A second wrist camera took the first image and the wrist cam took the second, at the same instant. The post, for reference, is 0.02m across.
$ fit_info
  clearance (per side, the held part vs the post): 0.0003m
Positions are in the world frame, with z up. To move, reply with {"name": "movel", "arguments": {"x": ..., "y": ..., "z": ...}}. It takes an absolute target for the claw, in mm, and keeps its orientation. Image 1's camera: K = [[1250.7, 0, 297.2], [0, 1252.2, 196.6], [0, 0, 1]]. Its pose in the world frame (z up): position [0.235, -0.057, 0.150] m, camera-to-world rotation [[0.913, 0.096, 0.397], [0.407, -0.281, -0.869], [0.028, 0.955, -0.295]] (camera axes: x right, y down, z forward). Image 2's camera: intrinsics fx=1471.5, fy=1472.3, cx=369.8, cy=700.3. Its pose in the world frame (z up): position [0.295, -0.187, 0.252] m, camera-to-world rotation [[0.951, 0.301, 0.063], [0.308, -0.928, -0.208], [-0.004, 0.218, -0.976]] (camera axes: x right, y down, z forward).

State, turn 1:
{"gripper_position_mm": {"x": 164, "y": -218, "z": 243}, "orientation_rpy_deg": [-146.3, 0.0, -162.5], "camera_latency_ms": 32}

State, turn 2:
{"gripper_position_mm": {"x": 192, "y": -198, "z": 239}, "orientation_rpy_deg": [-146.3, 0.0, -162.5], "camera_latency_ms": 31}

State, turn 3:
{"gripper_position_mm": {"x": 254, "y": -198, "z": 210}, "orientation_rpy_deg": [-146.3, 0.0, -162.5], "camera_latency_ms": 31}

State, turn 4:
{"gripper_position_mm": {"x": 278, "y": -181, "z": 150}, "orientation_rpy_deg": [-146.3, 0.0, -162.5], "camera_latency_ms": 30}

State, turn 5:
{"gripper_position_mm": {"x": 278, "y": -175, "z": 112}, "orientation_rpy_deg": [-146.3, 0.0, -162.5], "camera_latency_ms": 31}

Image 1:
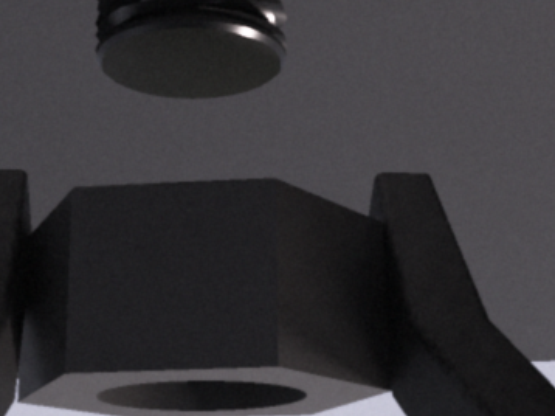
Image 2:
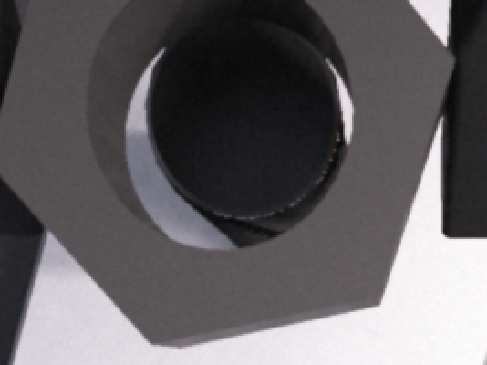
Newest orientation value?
[-146.3, 0.0, -162.5]
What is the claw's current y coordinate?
-175 mm
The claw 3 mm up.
{"name": "movel", "arguments": {"x": 278, "y": -175, "z": 115}}
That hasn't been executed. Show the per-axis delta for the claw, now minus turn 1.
{"x": 114, "y": 43, "z": -131}
